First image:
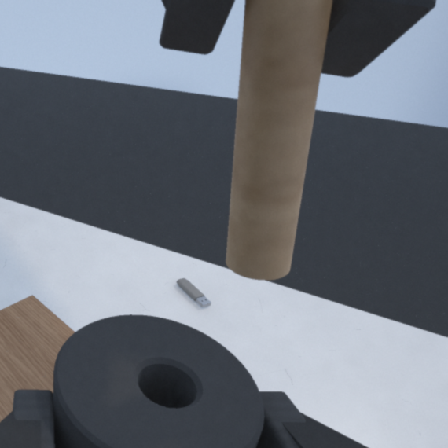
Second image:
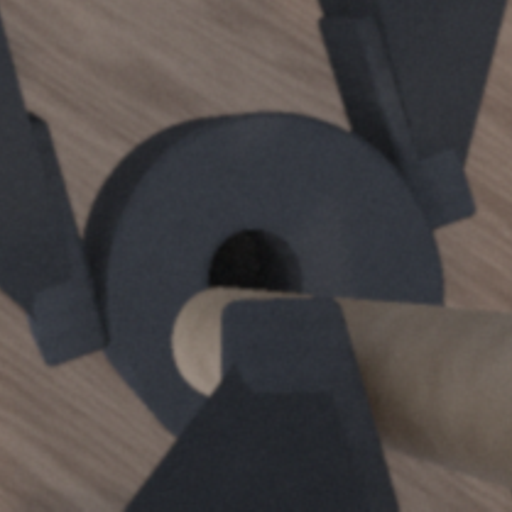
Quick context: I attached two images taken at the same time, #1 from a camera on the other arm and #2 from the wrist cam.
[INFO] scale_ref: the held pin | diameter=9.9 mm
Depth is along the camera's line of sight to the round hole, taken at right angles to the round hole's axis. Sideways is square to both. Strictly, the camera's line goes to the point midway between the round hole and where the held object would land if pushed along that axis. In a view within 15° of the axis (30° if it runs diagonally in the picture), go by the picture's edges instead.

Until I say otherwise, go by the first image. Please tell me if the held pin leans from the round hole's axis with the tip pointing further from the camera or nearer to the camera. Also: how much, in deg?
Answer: further, 5.3 degrees
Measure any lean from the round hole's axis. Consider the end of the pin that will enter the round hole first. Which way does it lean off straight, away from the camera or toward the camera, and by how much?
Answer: Away from the camera, 5.3°
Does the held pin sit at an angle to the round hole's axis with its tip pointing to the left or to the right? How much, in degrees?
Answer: right, 7.1 degrees
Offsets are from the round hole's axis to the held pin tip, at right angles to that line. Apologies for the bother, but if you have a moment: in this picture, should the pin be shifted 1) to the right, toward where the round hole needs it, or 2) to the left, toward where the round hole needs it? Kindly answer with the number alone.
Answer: 2
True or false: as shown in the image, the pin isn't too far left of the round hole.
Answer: True
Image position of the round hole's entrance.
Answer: [167, 381]
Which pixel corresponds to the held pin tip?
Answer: [257, 263]
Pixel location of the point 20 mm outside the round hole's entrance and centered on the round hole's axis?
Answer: [183, 300]
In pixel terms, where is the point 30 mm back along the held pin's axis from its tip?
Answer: [277, 84]
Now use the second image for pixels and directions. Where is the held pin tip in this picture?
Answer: [221, 342]
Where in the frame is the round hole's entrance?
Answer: [257, 280]
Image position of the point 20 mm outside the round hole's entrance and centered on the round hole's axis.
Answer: [304, 299]
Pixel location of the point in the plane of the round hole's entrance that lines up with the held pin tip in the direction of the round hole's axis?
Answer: [168, 307]
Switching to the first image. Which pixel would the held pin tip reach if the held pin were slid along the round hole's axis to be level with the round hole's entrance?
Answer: [223, 384]
